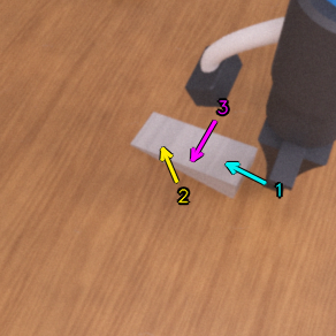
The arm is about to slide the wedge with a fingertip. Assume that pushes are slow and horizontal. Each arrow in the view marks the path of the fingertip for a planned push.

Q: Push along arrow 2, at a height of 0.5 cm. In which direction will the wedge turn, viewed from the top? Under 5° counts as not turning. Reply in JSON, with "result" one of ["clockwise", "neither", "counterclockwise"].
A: {"result": "clockwise"}

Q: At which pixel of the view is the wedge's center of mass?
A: (205, 156)

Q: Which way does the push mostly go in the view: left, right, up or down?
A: up
